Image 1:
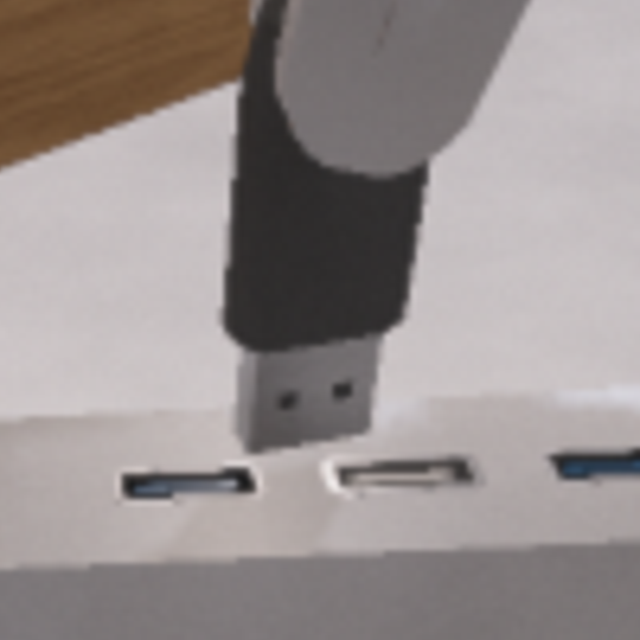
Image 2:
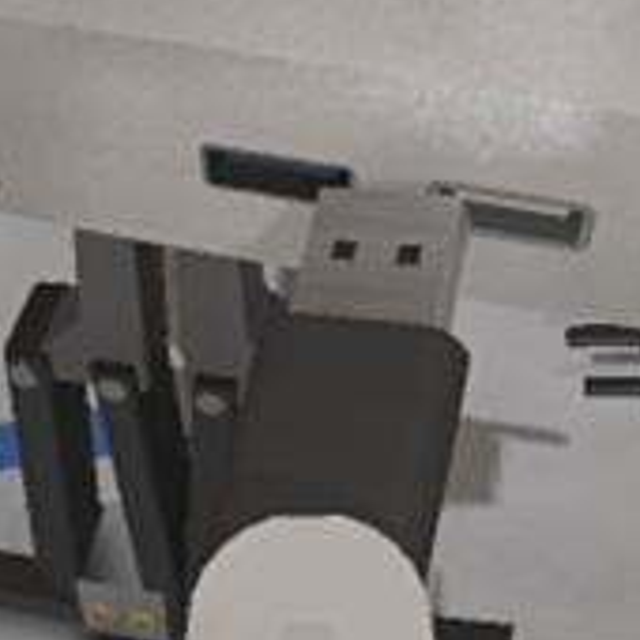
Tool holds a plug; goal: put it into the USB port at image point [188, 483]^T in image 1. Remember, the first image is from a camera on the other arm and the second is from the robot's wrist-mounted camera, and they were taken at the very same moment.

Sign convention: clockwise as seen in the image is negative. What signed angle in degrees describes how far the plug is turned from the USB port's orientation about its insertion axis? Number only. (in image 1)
12
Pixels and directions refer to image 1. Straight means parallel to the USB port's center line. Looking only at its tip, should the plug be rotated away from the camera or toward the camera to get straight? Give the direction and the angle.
Toward the camera, 8°
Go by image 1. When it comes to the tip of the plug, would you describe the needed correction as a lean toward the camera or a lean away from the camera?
Toward
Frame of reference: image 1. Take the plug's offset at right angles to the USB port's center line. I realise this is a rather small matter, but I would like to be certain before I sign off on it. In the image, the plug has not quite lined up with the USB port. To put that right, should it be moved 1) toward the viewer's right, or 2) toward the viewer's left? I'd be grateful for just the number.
2
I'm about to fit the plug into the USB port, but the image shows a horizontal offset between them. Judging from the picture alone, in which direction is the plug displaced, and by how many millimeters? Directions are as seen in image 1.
Right, 10 mm.
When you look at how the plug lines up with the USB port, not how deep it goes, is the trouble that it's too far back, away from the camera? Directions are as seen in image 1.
Yes
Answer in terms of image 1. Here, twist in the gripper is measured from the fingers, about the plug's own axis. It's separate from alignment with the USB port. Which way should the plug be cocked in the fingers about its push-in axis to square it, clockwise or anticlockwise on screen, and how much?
clockwise, 12°
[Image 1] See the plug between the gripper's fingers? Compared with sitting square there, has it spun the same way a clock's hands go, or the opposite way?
It has spun the opposite way to a clock's hands, by 12°.
